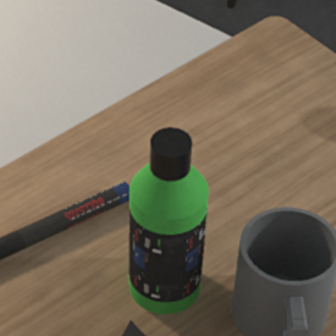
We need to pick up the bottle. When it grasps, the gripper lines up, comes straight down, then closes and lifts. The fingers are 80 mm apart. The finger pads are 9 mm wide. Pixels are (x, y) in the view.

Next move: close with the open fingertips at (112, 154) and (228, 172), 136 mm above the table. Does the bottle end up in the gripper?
Yes.
